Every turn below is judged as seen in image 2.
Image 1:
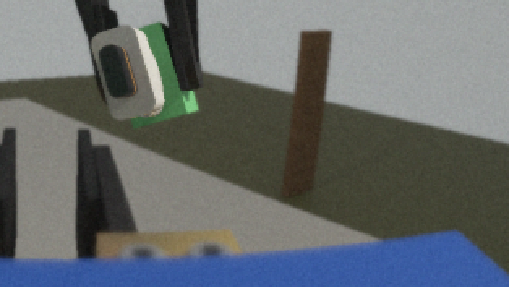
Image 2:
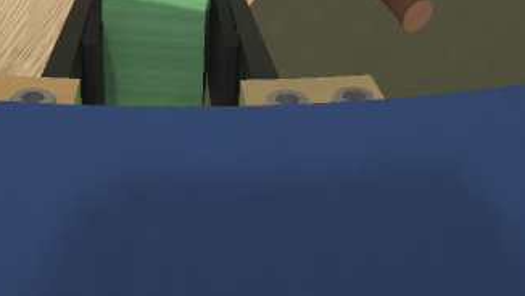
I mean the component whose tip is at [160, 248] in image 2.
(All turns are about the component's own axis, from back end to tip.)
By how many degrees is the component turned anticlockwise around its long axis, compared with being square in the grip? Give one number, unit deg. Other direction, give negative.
-6
